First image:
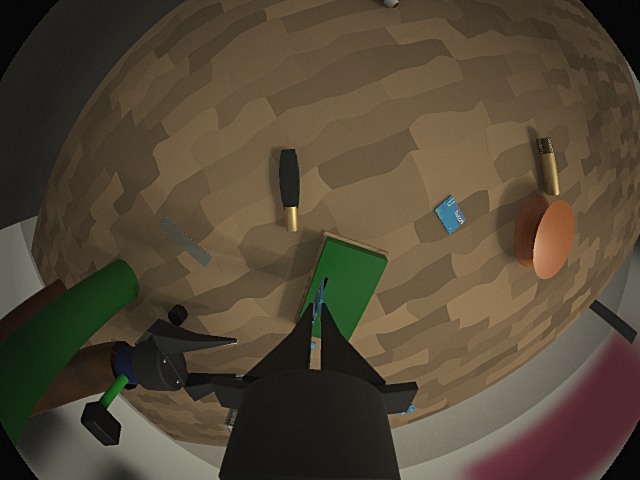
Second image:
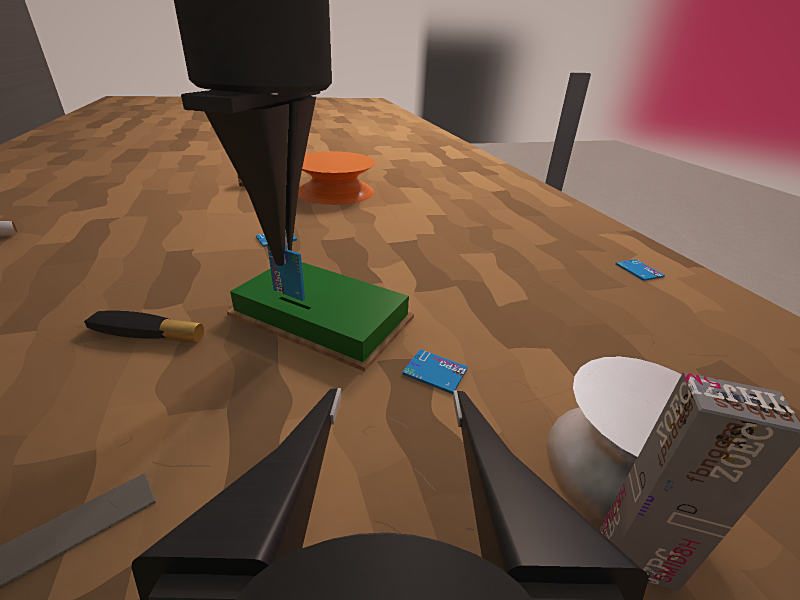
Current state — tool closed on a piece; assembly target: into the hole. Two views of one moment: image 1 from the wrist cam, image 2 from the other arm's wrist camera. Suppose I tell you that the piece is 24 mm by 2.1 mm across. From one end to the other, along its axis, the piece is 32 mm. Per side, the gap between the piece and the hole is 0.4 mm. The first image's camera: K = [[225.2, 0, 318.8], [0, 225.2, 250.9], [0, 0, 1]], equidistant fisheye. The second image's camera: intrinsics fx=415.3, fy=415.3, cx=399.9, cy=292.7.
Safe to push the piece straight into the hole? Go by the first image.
No. Shift the piece 3.6 mm right and 1.3 mm to the far side. Then guide it straight in.

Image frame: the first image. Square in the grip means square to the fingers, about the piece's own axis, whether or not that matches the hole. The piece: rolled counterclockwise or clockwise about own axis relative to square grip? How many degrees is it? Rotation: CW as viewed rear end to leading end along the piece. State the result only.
18° clockwise
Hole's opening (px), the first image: (322, 288)
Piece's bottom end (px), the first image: (318, 291)
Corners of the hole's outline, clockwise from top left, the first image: (325, 277), (328, 278), (320, 300), (317, 299)
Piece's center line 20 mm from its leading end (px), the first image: (317, 303)
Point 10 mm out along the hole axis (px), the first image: (322, 294)
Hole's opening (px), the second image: (294, 303)
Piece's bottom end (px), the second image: (289, 295)
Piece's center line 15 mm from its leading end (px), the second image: (286, 274)
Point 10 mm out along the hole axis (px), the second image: (293, 289)
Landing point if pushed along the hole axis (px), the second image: (290, 305)
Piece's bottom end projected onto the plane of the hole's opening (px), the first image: (318, 287)

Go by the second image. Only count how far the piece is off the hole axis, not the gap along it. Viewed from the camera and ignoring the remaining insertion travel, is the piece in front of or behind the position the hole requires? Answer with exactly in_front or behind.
in_front

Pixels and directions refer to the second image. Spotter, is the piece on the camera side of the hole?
Yes
